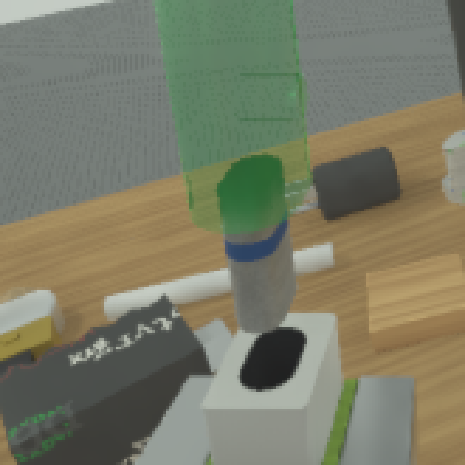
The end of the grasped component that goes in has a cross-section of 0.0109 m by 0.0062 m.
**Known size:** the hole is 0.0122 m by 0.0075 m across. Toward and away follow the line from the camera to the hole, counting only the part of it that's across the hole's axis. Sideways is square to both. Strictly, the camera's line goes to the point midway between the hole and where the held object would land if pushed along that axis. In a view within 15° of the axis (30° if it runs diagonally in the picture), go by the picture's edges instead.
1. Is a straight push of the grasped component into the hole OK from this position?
Yes. It's lined up and straight, so push it straight in.

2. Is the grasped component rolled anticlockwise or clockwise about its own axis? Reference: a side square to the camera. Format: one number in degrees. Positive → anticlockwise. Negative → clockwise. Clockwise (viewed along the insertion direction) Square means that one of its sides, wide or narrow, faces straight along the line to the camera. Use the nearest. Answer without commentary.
-21
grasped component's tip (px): [268, 306]
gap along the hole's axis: 8 mm
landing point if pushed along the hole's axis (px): [274, 354]
